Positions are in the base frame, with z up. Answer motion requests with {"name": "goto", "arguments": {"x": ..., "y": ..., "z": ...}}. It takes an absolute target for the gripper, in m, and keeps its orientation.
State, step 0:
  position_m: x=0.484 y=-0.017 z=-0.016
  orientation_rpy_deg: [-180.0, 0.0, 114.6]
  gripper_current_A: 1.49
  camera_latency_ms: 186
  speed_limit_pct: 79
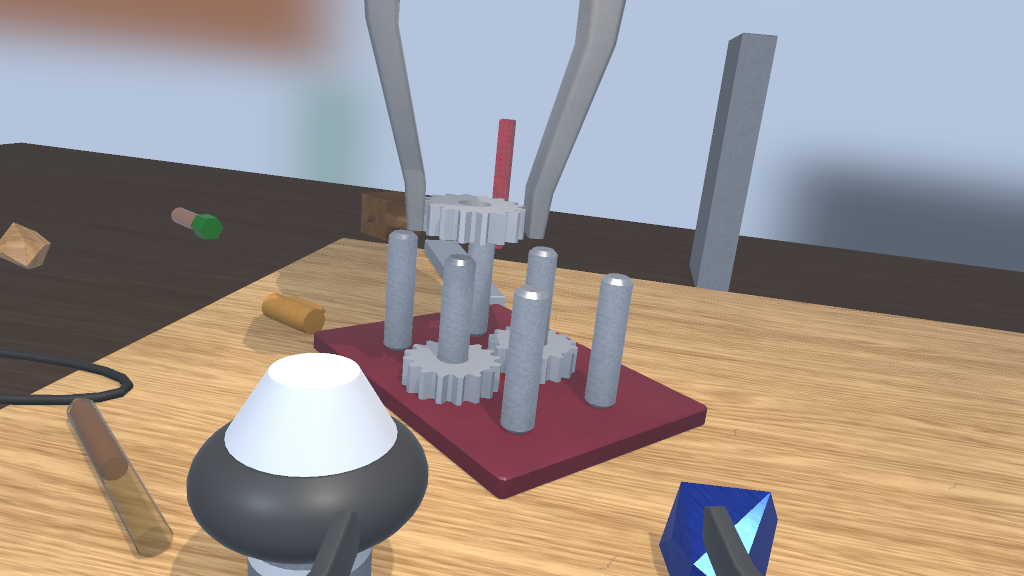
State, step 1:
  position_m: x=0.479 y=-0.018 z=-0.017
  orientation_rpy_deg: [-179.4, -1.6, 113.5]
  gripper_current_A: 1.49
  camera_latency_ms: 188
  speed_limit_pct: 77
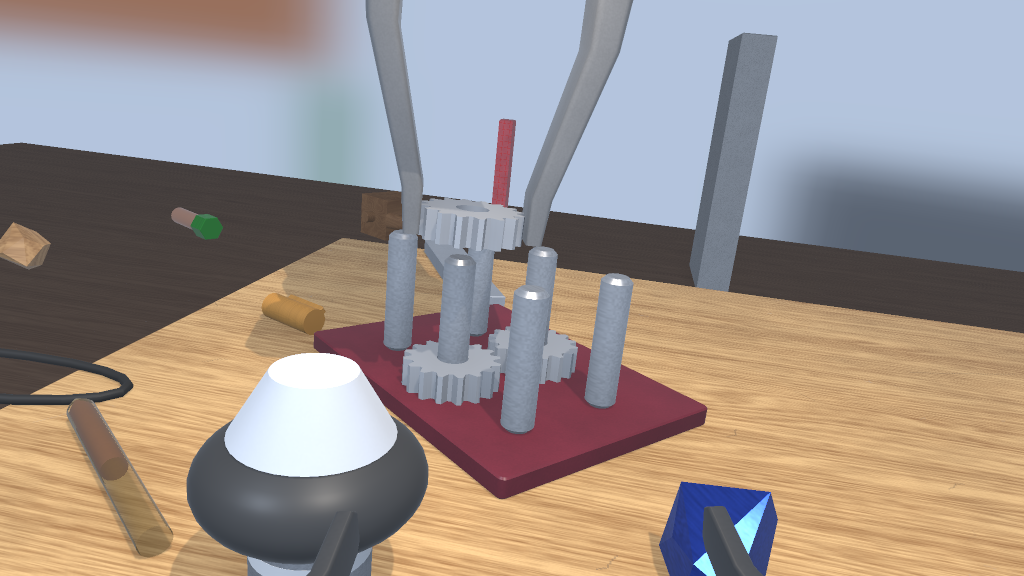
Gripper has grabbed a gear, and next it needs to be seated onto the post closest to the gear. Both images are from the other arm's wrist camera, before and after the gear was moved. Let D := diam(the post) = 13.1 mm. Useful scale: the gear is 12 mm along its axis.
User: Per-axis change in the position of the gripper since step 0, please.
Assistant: x=-0.005 y=-0.001 z=-0.001
